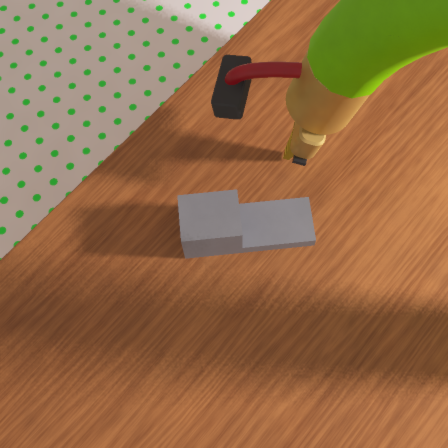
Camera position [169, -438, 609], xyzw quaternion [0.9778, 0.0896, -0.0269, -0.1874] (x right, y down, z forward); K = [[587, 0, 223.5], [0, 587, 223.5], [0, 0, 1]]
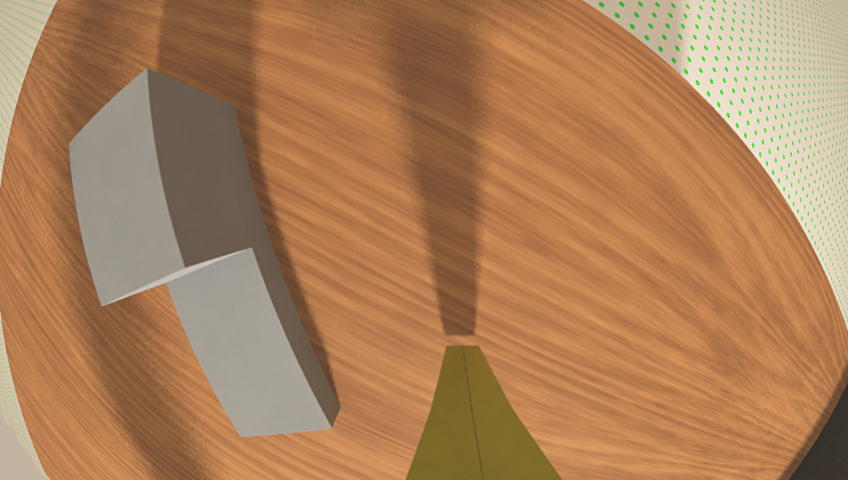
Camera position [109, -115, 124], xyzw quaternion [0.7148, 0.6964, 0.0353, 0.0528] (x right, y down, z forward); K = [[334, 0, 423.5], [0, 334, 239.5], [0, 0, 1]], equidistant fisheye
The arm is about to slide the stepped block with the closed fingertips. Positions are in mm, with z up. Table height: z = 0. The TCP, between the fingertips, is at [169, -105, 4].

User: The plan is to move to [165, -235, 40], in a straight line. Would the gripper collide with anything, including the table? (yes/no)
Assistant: no

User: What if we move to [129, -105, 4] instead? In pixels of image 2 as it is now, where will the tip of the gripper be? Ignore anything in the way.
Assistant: [461, 253]

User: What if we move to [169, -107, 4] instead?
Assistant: [456, 351]

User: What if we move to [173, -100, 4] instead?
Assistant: [472, 360]
